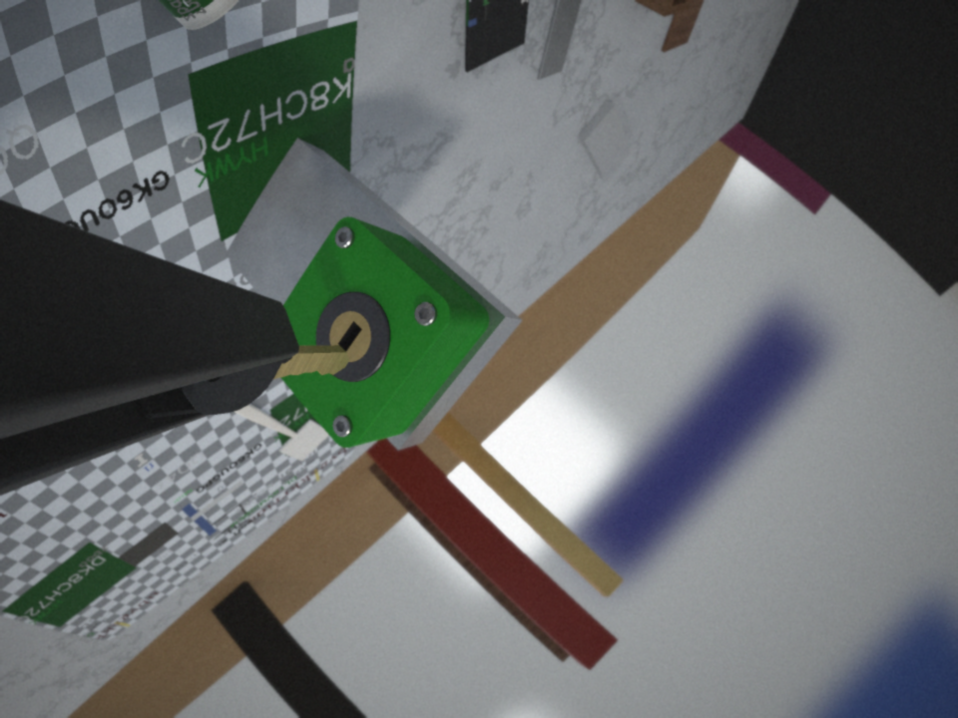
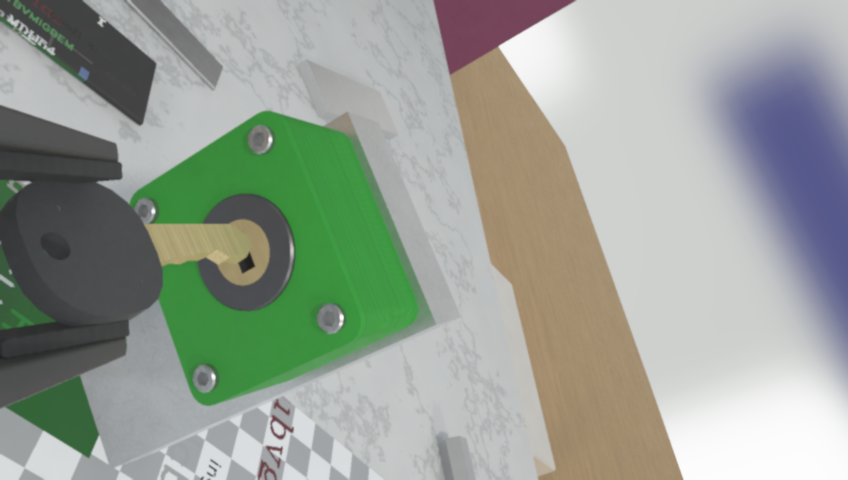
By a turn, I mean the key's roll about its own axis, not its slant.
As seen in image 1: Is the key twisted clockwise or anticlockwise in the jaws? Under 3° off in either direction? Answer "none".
Anticlockwise
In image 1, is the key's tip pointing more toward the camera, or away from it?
Away
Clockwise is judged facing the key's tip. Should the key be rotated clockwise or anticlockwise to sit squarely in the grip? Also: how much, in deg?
26° anticlockwise
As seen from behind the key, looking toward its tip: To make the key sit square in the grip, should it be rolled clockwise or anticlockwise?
Clockwise
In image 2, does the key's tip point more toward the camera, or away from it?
Away
